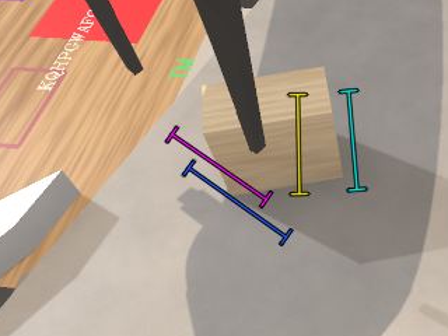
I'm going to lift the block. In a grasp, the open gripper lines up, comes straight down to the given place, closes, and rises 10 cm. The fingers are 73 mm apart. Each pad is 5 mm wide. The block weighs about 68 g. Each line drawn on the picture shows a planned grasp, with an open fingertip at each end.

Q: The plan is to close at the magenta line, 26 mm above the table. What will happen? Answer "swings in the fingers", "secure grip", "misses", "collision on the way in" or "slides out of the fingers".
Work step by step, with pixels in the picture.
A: Open fingertips: [171, 134] and [266, 199]
Way in: clear.
The fingers overlap it by 27 mm from their tips.
They meet a corner or a slope.
That's too steep for friction to hold.
Answer: slides out of the fingers
